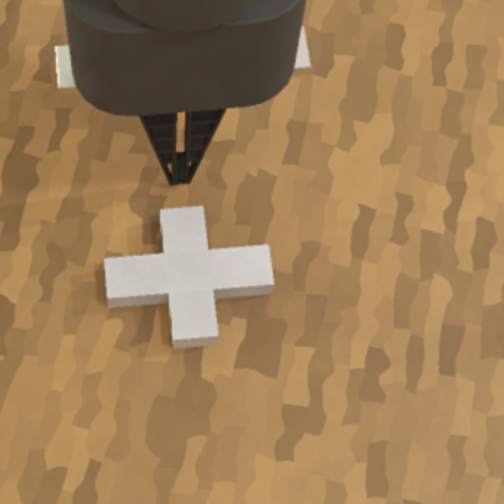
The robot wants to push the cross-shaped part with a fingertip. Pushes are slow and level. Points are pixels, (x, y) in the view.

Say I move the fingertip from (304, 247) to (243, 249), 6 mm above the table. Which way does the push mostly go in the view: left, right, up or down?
left

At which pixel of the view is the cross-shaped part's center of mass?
(188, 276)

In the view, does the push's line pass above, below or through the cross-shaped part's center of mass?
Above it

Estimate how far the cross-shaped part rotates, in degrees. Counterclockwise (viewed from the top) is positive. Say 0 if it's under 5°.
7
